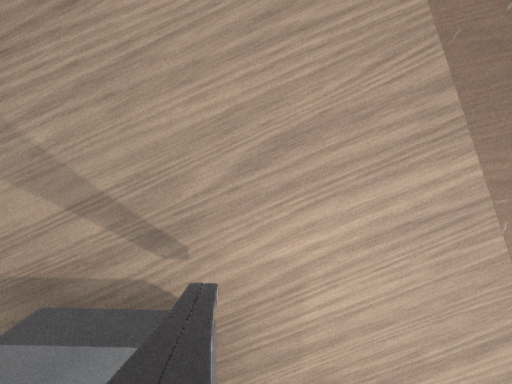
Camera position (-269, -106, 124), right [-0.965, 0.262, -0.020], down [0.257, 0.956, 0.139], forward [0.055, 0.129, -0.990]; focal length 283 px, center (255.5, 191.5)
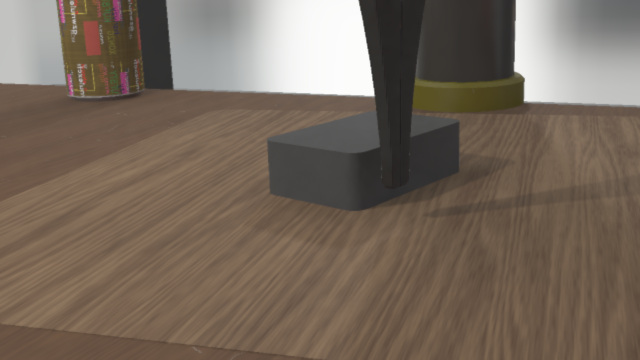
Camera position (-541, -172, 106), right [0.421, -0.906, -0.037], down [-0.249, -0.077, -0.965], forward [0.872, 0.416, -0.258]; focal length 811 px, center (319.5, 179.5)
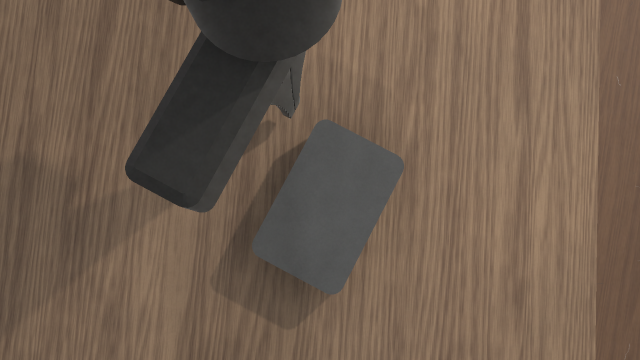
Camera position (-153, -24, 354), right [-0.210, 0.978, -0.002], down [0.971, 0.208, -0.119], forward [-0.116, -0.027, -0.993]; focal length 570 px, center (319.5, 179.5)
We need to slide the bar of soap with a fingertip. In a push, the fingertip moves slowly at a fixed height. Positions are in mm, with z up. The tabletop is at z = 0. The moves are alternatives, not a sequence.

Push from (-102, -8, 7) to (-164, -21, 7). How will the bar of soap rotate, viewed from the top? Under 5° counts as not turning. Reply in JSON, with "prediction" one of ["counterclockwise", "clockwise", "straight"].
{"prediction": "straight"}

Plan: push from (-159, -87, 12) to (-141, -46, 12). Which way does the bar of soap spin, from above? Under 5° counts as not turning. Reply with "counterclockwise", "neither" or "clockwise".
counterclockwise

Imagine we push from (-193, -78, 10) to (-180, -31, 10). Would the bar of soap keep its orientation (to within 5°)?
Yes.

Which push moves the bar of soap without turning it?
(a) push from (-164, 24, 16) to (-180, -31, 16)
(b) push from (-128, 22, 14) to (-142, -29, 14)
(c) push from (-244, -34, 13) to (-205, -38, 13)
(a)

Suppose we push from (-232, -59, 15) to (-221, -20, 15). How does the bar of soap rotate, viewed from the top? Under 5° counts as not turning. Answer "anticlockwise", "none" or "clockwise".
clockwise

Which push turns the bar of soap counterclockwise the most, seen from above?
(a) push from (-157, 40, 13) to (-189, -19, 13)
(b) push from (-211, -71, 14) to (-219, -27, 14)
(a)

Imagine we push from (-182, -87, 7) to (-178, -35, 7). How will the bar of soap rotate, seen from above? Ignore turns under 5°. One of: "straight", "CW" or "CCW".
straight

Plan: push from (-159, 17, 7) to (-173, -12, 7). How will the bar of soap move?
It slides along with almost no turn.

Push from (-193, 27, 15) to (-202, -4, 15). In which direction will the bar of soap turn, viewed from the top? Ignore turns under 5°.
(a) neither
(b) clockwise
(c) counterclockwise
c
